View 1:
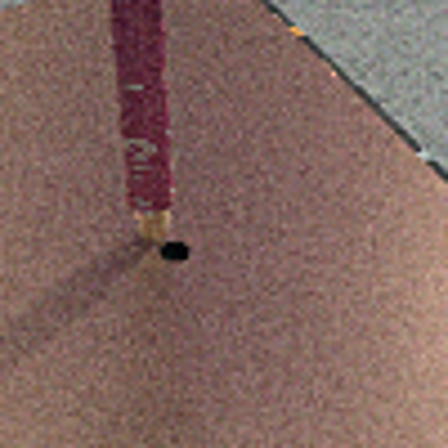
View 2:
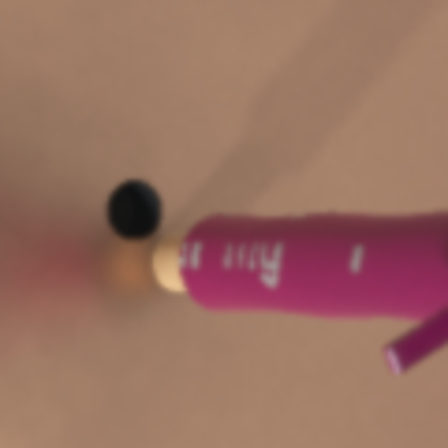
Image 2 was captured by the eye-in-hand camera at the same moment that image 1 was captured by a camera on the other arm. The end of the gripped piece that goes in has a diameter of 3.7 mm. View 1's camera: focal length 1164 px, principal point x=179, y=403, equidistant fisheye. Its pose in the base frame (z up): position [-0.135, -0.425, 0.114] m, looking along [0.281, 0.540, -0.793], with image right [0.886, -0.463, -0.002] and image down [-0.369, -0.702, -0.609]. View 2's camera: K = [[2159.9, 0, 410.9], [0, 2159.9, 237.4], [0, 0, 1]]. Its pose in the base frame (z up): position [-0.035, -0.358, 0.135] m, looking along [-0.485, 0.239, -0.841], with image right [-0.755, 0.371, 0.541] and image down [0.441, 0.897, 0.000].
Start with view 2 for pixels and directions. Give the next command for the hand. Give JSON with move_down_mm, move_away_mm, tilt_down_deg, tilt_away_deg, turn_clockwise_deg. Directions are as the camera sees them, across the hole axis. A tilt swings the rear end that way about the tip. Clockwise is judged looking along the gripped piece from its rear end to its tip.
{"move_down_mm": -3.2, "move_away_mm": -2.6, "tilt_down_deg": 0, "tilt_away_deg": -2, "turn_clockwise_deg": 0}
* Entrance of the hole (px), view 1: x=175, y=251
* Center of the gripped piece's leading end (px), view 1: x=153, y=230
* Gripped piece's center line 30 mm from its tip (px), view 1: x=137, y=32
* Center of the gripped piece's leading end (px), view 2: x=177, y=261
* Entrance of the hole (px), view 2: x=134, y=210
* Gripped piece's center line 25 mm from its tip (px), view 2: x=403, y=266
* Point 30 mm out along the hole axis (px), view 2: x=389, y=204
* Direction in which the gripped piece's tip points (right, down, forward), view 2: [-0.57, 0.00, 0.82]
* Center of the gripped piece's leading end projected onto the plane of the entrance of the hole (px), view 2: x=172, y=261
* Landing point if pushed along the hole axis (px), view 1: x=153, y=234

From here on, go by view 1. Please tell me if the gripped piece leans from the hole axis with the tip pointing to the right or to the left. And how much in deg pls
Right, 2 degrees

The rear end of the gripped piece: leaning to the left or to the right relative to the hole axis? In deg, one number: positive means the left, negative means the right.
2
